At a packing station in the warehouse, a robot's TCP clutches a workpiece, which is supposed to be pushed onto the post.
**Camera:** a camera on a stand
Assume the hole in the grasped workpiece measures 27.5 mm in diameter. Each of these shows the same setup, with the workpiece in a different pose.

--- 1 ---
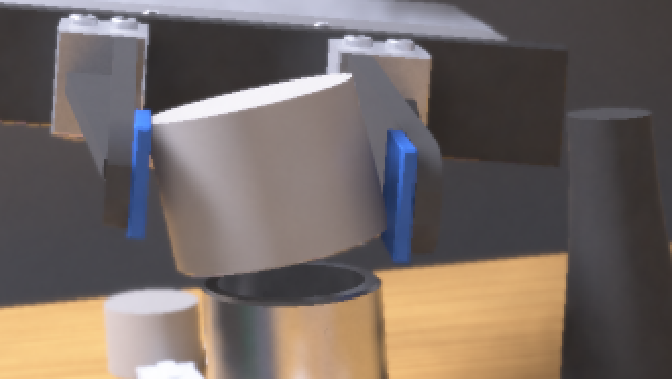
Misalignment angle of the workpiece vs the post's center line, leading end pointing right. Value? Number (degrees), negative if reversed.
9.7
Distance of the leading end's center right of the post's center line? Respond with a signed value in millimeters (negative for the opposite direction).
-0.7
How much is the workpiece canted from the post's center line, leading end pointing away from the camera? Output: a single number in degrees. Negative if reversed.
-2.2
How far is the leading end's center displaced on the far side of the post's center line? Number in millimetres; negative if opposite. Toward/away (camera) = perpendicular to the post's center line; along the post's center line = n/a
-2.1

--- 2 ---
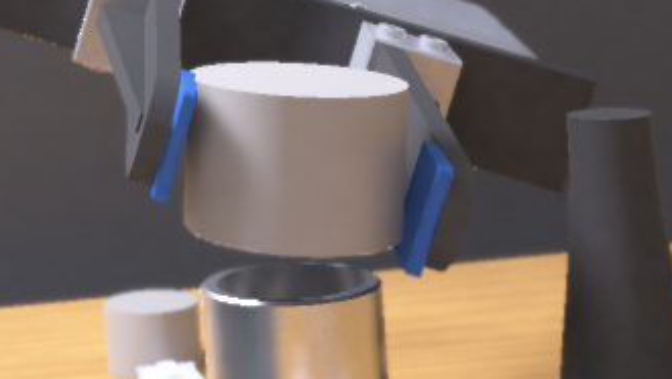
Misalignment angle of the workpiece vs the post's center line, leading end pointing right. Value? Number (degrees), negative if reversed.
-5.8
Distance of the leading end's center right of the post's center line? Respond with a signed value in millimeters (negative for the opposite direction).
0.9
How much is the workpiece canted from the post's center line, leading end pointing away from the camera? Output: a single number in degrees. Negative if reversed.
2.1
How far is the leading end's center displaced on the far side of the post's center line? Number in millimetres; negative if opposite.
-2.4

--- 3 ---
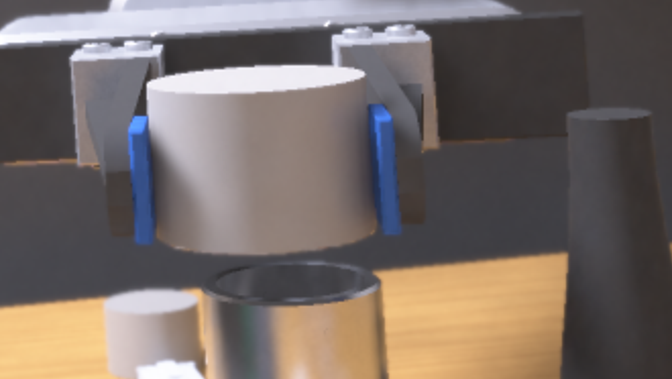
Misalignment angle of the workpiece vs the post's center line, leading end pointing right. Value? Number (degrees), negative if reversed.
0.0
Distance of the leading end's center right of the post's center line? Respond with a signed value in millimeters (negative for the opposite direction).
-3.1
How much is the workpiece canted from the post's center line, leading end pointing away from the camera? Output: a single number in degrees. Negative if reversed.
0.0
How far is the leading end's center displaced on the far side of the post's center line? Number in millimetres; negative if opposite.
-4.7

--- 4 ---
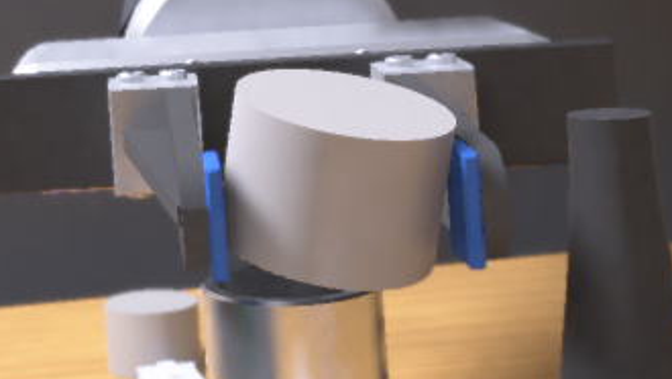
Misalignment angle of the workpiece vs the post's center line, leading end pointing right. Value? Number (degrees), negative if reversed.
-11.6
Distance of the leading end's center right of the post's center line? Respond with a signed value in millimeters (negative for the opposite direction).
5.2
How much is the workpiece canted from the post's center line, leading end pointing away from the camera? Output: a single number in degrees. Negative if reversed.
9.3

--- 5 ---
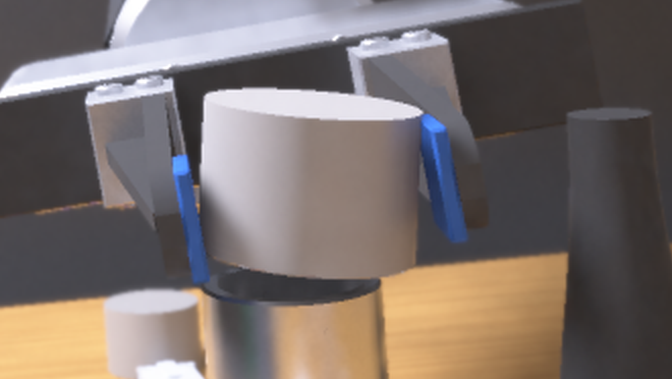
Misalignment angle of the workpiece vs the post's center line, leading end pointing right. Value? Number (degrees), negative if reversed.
-6.8
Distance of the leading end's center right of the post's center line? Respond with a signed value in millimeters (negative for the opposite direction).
2.4

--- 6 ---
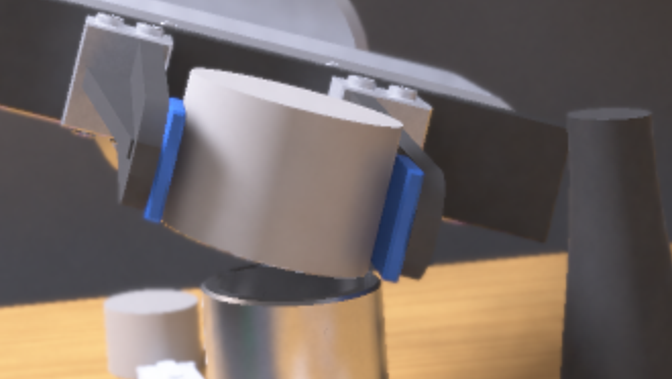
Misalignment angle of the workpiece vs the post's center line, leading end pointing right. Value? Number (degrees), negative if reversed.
-17.5
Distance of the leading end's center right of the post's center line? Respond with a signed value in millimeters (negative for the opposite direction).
-3.9
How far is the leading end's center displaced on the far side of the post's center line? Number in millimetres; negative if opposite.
-0.7

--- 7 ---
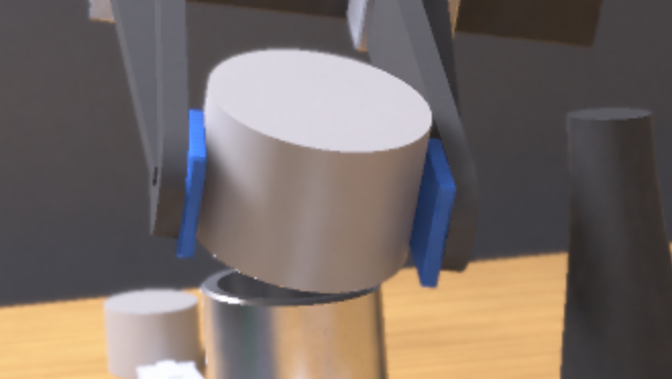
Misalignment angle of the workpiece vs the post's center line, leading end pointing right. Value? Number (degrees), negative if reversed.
-11.5
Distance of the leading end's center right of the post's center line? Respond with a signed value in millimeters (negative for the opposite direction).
1.5
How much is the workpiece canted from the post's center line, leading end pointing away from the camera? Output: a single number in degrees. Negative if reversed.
18.6
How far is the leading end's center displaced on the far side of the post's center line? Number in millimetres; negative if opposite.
-1.4

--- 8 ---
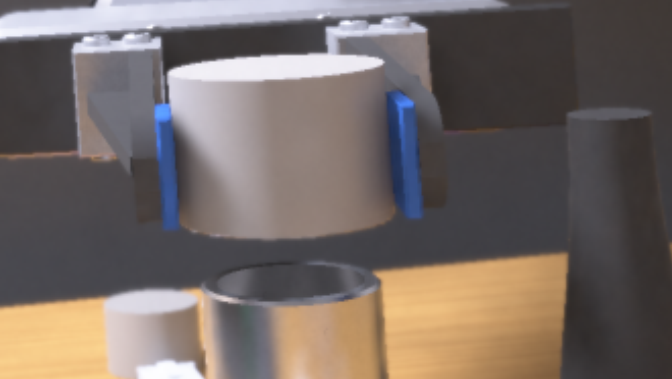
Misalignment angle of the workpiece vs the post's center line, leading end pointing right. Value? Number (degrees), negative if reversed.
0.0
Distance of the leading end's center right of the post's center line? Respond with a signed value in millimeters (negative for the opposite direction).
0.0
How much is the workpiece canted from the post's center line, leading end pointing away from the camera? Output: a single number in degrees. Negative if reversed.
0.0
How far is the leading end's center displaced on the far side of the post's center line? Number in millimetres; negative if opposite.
0.0
